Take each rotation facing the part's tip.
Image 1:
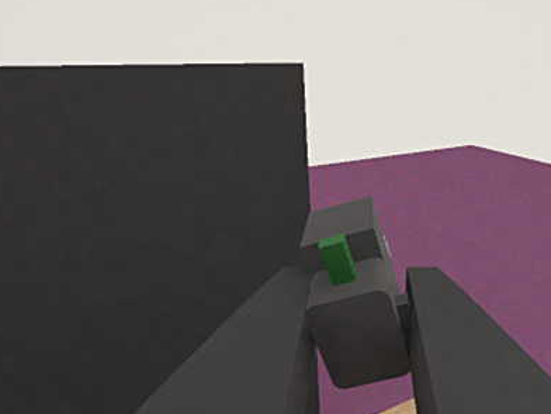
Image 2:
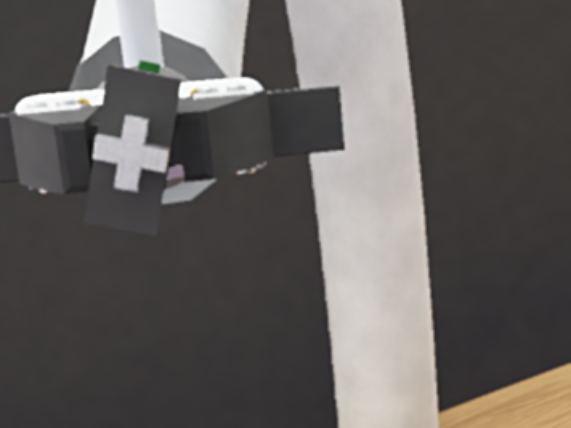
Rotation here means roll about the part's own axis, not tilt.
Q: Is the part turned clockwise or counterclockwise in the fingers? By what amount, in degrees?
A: 16 degrees clockwise
